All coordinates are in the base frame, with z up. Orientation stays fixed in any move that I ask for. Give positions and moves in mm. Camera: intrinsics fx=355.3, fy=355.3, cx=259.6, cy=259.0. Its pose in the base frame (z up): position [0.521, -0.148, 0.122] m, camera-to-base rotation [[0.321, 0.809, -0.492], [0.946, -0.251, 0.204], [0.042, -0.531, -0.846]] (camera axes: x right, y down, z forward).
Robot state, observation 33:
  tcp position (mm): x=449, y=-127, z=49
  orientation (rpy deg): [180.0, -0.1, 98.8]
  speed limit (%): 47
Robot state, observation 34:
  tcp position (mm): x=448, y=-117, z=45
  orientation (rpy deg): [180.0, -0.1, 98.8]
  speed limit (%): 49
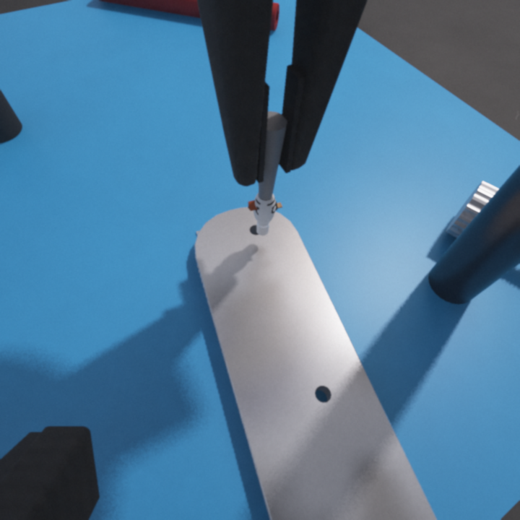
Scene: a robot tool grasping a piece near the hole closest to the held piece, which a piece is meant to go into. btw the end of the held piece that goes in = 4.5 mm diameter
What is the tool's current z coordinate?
45
